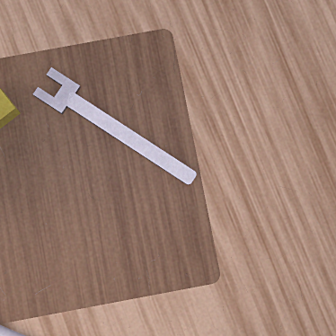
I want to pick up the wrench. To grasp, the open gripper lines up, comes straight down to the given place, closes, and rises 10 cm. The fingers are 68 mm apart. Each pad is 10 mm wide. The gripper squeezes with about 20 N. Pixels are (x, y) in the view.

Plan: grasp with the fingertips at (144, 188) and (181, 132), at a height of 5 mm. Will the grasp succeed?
Yes
